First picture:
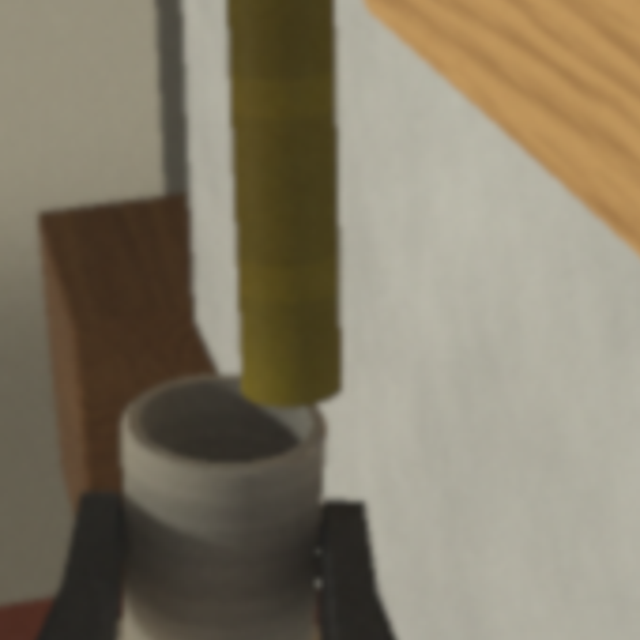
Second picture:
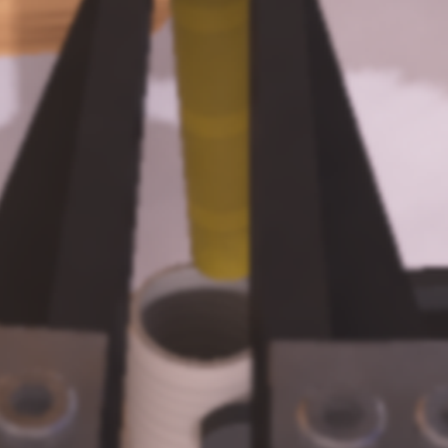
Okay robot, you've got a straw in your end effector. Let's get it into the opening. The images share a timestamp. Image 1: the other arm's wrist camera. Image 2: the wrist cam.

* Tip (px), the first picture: [292, 387]
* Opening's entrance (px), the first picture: [225, 419]
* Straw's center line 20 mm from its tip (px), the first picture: [286, 198]
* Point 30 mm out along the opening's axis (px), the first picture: [235, 148]
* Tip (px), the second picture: [226, 253]
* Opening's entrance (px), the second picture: [203, 313]
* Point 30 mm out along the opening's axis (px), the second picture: [210, 159]
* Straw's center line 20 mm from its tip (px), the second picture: [220, 158]
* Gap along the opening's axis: 5.6 mm
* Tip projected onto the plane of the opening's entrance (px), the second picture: [225, 280]
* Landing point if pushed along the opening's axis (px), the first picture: [289, 436]

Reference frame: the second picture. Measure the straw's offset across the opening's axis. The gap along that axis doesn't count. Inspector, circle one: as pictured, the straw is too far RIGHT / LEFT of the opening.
Right

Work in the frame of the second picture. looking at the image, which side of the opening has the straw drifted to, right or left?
right

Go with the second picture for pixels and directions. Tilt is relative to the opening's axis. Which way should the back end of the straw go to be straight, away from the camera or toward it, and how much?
Away from the camera, 4 degrees.

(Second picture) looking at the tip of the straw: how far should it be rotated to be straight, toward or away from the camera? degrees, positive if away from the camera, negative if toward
-4°

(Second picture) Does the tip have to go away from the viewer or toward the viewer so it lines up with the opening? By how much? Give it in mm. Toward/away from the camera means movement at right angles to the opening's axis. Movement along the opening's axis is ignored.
Toward, 6.7 mm

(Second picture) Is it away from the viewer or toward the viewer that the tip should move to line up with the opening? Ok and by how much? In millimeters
Toward, 6.7 mm

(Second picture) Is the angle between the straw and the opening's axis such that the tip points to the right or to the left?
Right

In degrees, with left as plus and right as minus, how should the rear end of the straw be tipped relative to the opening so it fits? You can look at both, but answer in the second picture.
-4°
